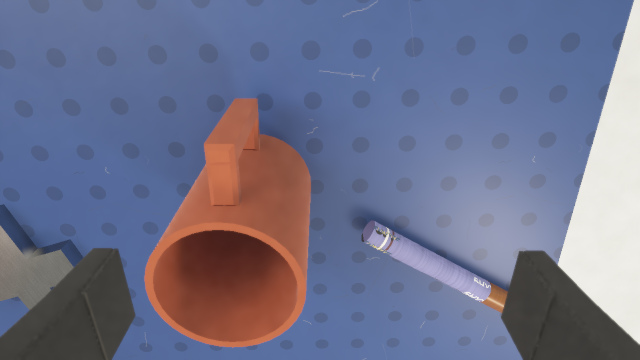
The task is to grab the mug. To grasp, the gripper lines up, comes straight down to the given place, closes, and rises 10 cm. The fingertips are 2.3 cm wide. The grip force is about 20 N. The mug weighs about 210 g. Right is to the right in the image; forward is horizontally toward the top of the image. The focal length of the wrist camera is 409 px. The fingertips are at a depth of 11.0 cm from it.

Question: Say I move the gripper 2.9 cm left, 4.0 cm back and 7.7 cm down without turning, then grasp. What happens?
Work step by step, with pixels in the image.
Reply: Open fingertips: (152, 241) and (366, 242)
Their height above the table: 7.4 cm
Way in: clear.
The fingers overlap it by 2.6 cm from their tips.
Width at the pads: 6.7 cm
Once gripped, the pads press on it head-on.
Weight: about 210 g
Center of mass: (246, 210), 0.2 cm horizontally from the middle of where it's gripped
The pads can hold that.
Answer: It's held firmly, and lifts cleanly.

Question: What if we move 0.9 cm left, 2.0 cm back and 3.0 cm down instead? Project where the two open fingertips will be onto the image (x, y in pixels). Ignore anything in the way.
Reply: (148, 271) and (436, 272)

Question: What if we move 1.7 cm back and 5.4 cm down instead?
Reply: (192, 226) and (445, 228)

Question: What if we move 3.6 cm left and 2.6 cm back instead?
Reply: (25, 352) and (370, 354)

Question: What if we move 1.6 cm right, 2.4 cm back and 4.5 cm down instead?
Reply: (228, 254) and (489, 256)

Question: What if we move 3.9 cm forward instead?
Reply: (91, 147) and (545, 150)

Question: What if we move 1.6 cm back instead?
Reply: (139, 326) and (497, 328)

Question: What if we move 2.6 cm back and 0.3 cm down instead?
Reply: (150, 343) and (487, 345)
